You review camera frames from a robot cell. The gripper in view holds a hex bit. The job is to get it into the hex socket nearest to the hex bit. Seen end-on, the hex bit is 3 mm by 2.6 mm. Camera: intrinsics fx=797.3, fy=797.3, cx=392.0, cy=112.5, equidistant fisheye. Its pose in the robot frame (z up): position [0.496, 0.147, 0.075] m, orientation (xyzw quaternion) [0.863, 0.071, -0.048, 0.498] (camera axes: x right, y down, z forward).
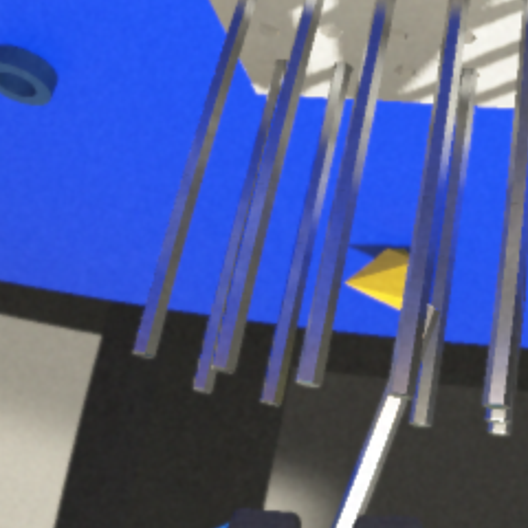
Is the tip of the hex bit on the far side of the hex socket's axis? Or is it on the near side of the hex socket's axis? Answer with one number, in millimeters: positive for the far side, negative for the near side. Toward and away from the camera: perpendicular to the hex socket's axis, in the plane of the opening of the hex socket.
0
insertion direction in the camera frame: [0.15, -0.85, 0.50]
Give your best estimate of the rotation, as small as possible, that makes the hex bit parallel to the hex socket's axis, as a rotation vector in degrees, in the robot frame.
[-4, 11, 0]
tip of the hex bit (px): (429, 307)
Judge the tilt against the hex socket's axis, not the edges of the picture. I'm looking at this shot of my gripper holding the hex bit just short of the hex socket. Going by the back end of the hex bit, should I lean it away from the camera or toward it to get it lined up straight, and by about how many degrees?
Toward the camera, 3°
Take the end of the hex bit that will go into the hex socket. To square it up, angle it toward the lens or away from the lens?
Away from the lens
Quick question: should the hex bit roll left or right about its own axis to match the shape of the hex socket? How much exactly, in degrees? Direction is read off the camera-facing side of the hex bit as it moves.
Unclear from this view: somewhere between 20 degrees left and 23 degrees right. A closer look or another angle would help.
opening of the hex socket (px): (464, 37)
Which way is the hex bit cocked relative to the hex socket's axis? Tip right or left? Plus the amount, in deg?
right, 11 degrees
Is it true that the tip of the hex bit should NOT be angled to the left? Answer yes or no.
no
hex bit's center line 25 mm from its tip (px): (358, 493)
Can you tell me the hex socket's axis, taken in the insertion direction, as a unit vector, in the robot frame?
[0.00, 0.00, -1.00]
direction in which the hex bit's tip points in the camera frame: [0.35, -0.83, 0.43]
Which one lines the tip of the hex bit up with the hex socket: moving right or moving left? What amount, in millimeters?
0 mm
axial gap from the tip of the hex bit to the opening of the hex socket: 42 mm
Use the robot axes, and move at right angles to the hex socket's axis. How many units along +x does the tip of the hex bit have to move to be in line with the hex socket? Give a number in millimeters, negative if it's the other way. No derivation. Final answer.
0
